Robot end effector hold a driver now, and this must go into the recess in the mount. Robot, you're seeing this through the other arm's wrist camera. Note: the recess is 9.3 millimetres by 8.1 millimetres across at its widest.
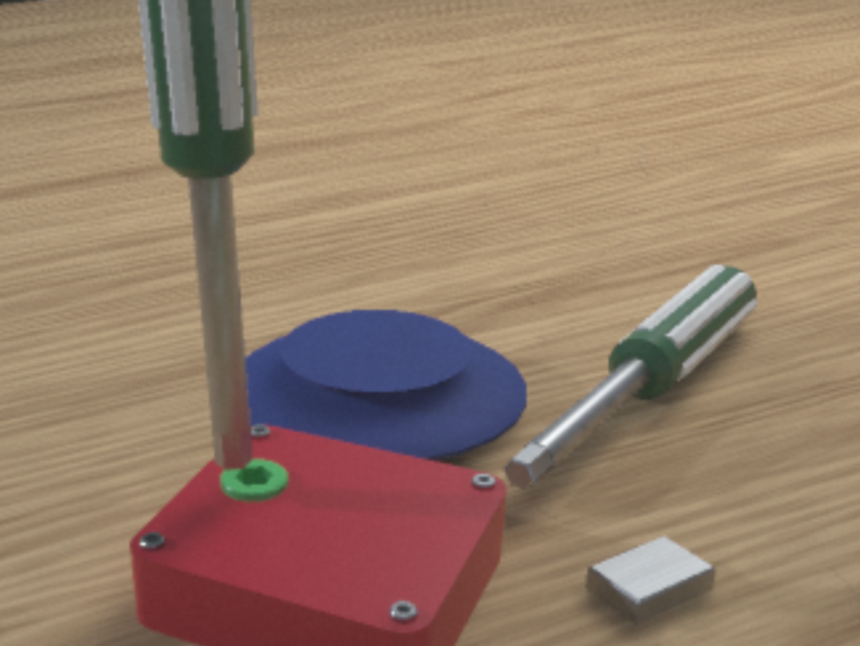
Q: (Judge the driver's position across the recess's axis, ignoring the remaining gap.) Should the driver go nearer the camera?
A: No
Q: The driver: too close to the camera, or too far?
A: Too close
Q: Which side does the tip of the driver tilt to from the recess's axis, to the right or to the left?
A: right
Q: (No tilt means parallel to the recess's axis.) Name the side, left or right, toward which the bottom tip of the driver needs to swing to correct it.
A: left
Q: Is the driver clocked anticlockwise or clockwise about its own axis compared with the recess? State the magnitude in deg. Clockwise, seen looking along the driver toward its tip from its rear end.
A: Unclear from this view: probably between 19° clockwise and 13° anticlockwise. A closer look or another angle would help.
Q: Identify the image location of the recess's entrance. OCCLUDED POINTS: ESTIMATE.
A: (254, 475)
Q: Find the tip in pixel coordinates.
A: (234, 462)
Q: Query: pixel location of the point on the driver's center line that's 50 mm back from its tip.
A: (216, 257)
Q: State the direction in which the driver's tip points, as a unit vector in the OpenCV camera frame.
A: [0.08, 0.88, 0.47]
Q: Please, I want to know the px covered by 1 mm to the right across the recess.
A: 4.3
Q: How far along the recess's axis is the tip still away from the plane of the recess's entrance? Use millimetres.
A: 6.4 mm
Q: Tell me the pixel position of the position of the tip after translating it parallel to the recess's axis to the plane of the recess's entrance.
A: (235, 486)
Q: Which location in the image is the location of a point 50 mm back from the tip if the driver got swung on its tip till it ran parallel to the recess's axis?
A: (224, 257)
